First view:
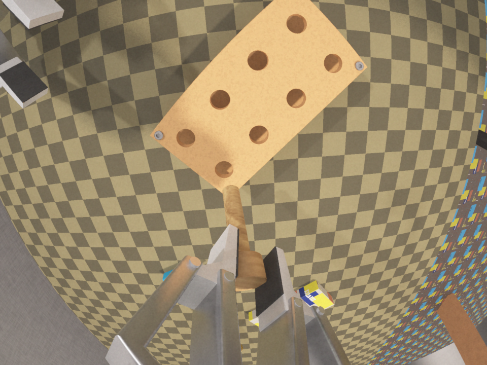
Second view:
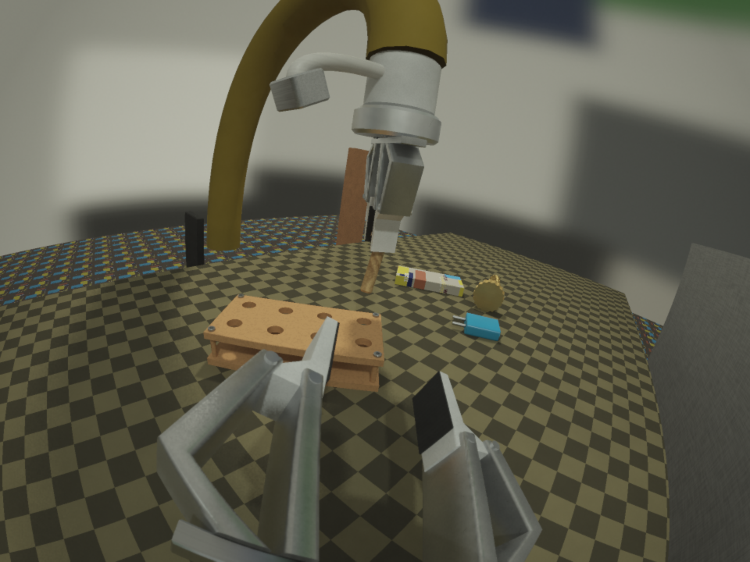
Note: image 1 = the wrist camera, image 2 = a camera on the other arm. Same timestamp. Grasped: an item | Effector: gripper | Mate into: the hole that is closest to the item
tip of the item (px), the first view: [230, 188]
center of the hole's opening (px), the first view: [224, 169]
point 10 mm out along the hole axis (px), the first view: [223, 175]
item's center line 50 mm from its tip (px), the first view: [240, 256]
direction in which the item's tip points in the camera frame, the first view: [-0.15, -0.74, 0.66]
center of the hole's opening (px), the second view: [364, 321]
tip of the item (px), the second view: [365, 292]
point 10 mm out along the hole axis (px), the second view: [365, 312]
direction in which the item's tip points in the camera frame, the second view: [-0.30, 0.95, 0.00]
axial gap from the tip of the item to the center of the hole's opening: 28.0 mm
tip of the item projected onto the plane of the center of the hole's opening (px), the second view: [361, 318]
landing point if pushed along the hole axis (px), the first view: [231, 171]
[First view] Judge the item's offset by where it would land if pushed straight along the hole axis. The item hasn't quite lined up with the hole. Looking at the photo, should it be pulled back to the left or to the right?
It should be pulled back to the left.
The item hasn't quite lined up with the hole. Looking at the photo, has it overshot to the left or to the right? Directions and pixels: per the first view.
It has overshot to the right.
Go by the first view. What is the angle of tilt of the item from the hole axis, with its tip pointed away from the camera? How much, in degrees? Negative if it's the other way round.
-20
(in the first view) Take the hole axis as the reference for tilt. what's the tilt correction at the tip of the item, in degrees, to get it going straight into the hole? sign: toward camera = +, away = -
-20°
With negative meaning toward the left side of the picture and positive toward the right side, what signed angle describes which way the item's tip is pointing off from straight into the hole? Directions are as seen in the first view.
-9°
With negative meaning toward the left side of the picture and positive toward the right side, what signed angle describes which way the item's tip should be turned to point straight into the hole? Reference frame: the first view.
+9°
